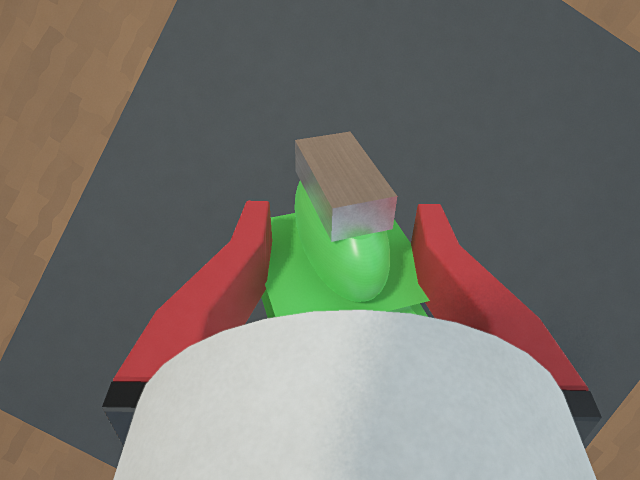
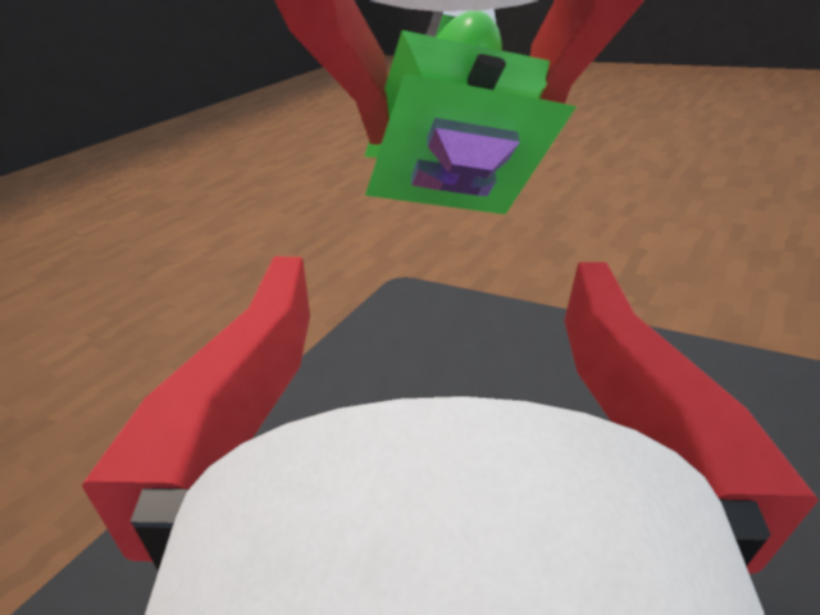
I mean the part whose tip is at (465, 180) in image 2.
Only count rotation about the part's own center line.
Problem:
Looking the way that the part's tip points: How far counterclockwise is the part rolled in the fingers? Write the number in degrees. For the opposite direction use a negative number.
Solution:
19
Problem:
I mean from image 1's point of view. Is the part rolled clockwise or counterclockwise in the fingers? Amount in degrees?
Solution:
19° counterclockwise
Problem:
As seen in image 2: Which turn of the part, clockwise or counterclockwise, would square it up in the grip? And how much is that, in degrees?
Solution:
19° counterclockwise
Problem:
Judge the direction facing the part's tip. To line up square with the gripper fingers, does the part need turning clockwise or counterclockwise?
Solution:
counterclockwise
